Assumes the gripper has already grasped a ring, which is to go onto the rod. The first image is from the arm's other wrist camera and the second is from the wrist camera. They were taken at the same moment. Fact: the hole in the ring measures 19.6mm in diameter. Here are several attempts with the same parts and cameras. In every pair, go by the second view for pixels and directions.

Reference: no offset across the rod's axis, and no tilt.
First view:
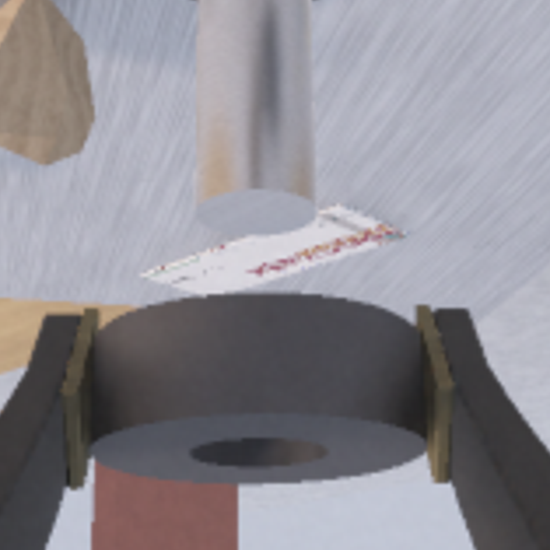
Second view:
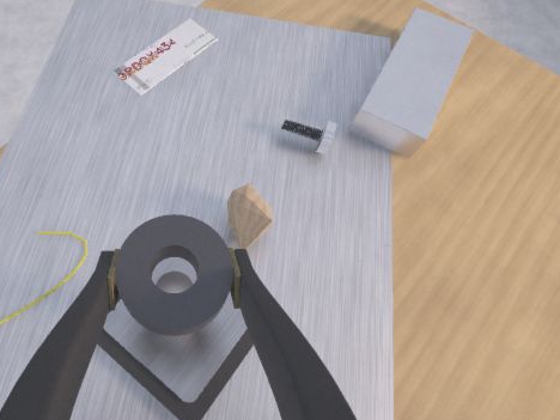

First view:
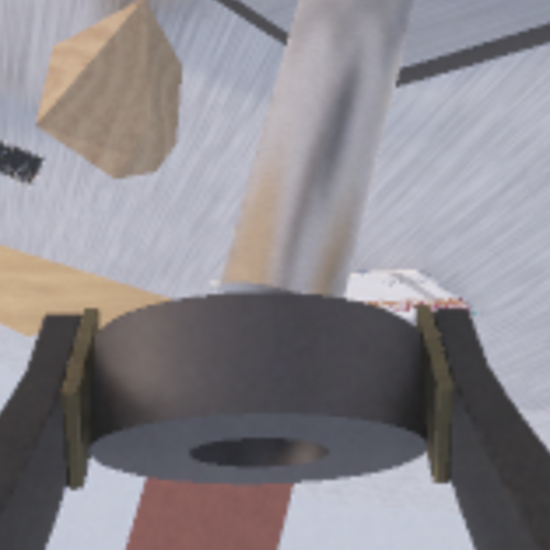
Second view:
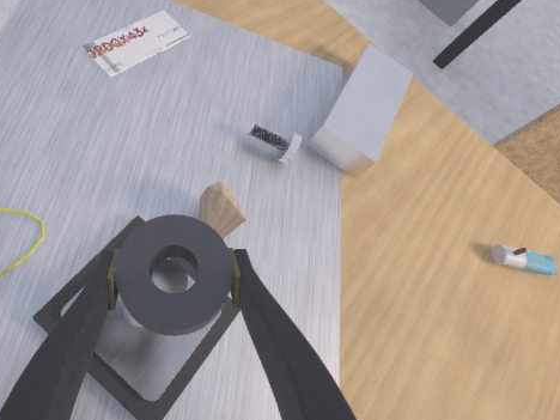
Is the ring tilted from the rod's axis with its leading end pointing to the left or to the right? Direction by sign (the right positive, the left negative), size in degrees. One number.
15
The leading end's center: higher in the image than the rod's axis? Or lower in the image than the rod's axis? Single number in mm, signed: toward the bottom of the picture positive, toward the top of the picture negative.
1.8

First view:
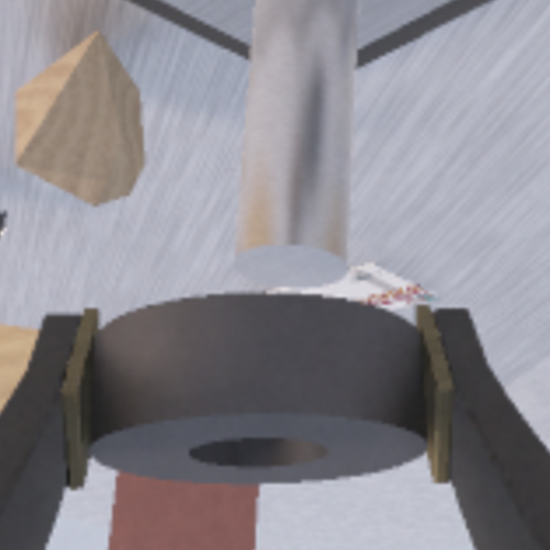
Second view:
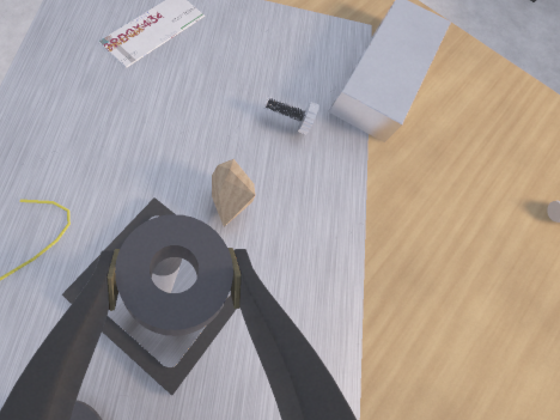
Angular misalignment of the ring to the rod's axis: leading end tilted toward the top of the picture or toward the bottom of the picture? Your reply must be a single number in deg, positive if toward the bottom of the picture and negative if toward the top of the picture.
2
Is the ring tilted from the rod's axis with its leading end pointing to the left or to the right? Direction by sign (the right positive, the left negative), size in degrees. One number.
5
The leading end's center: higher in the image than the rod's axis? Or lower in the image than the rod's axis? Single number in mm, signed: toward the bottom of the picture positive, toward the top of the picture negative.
14.8

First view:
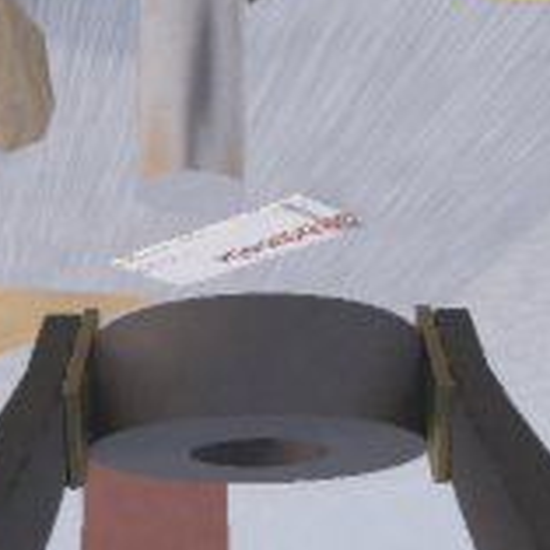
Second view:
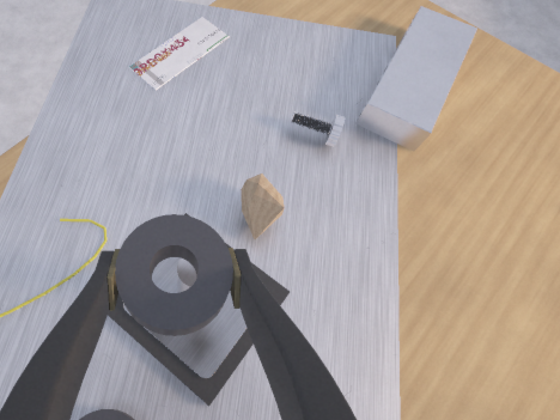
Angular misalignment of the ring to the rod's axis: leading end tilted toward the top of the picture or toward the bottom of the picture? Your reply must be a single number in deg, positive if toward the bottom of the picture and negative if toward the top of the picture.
0
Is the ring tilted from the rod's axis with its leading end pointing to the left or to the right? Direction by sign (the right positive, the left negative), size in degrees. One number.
0
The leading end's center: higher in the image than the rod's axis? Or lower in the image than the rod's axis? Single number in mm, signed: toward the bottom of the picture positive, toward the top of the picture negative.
13.0
